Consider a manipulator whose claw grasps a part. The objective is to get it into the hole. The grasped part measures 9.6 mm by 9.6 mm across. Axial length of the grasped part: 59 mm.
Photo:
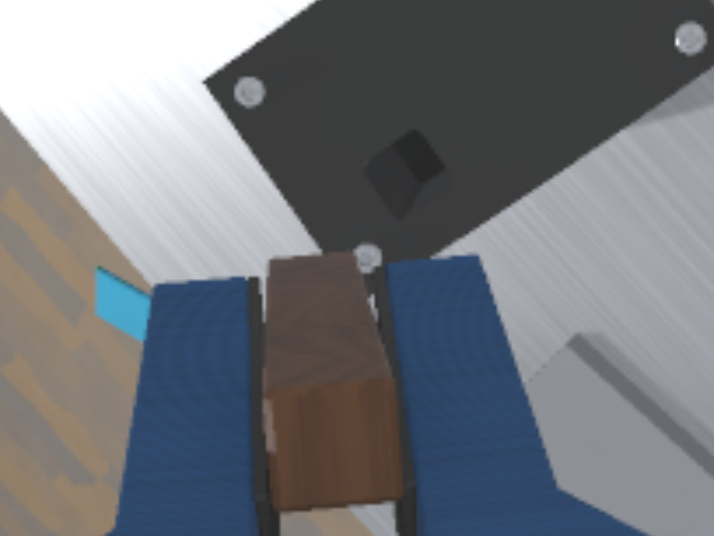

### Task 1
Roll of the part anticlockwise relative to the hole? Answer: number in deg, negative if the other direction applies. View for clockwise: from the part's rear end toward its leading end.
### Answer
-29.8
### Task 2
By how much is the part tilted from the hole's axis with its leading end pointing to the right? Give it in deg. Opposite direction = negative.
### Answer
-11.8
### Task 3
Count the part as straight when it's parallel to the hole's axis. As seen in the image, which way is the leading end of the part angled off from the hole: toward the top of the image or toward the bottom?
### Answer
bottom
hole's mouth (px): (408,175)
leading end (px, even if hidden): (315,297)
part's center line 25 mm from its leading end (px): (321,347)
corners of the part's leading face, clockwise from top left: (273,263), (350,255), (356,330), (280,337)
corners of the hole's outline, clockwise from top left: (358,166), (417,126), (458,185), (399,224)
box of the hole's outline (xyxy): [358, 126, 458, 224]
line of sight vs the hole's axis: 14.1°
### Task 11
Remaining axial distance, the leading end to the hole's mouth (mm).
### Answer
Unclear from nearly end-on: roughly 61 to 86 mm. A side view would help.
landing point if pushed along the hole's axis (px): (400,165)
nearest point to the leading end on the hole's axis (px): (325,311)
